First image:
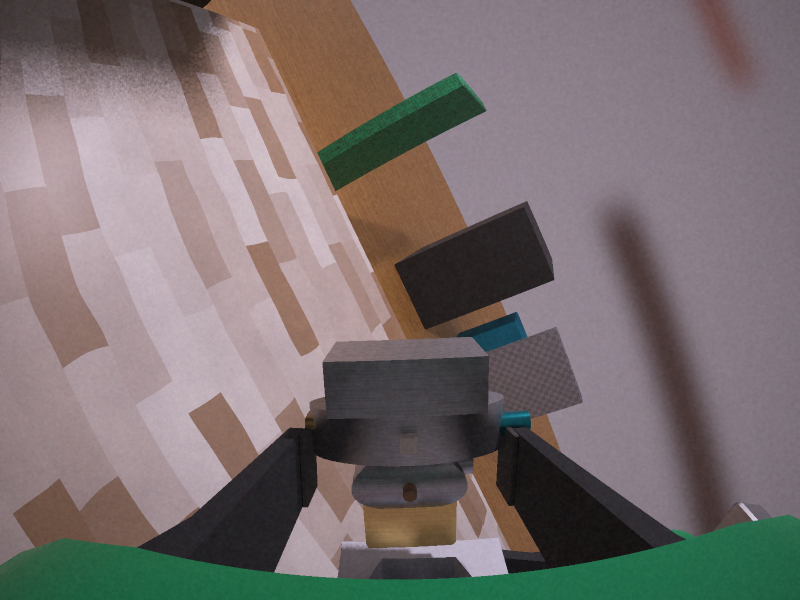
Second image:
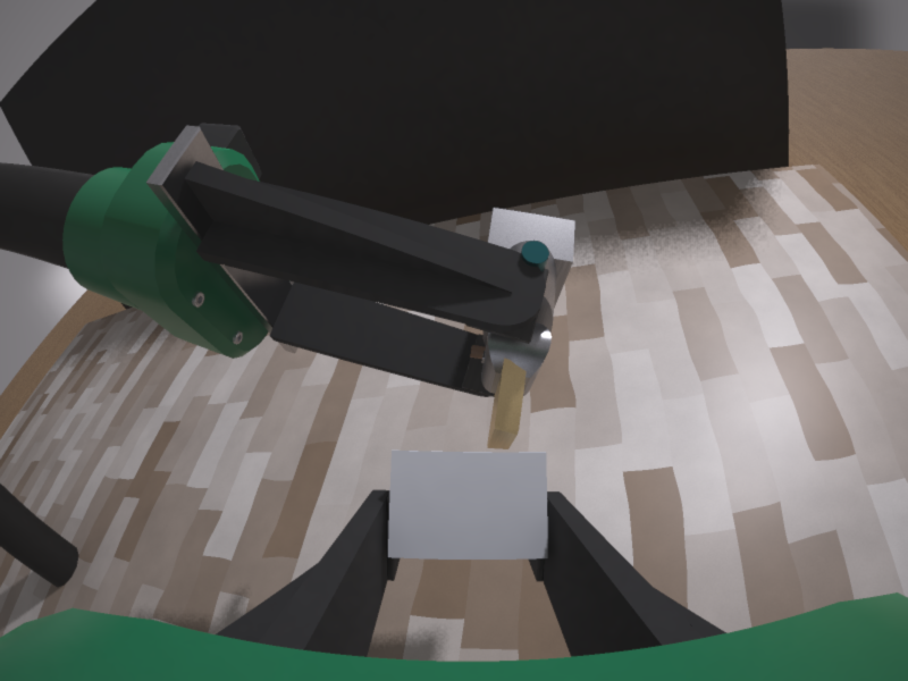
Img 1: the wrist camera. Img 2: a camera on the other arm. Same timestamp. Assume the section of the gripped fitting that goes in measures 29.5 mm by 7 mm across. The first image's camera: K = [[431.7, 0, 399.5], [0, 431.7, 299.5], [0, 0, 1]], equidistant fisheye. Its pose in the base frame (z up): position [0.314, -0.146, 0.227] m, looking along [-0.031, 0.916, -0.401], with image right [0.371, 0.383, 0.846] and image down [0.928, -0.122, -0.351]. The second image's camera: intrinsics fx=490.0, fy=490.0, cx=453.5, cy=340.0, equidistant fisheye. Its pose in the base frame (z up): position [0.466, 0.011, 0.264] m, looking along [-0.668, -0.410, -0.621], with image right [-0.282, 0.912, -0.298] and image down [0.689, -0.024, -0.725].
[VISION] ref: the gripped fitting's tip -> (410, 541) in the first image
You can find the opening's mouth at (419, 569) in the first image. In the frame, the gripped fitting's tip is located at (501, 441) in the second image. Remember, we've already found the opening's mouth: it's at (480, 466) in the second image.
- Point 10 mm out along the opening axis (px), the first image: (420, 550)
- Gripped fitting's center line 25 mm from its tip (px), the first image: (409, 480)
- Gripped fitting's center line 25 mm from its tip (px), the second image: (512, 363)
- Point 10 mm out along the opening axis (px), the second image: (480, 432)
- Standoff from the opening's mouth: 8.0 mm
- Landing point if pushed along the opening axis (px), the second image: (501, 467)
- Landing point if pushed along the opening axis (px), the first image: (410, 555)

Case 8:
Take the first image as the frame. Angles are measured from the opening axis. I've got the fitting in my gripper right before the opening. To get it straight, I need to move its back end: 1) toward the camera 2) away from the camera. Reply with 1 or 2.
1

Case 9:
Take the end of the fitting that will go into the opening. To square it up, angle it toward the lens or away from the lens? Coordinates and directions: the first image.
Away from the lens

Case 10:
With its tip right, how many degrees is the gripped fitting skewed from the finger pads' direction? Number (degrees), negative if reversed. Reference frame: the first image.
2.3

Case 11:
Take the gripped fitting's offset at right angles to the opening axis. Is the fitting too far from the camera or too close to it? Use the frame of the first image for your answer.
Too far from the camera, by 6.3 mm.

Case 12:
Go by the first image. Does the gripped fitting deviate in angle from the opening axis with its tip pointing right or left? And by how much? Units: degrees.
2.9 degrees right

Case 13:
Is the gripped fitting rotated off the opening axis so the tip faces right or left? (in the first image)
Right
